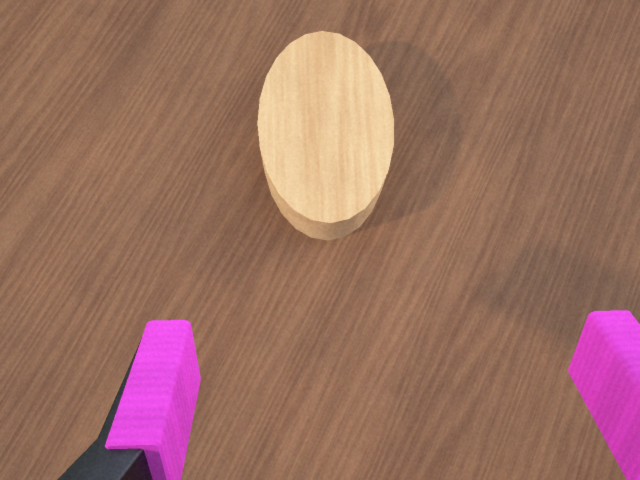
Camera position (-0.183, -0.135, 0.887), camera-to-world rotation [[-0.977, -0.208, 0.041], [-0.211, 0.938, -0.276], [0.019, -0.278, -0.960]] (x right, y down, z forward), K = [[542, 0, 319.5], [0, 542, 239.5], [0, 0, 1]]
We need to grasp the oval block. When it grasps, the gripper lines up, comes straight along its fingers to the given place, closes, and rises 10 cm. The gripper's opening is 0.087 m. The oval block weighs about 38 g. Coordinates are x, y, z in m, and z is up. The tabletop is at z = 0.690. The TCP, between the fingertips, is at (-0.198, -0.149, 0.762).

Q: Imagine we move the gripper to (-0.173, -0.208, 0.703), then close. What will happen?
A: It's held firmly, and lifts cleanly.
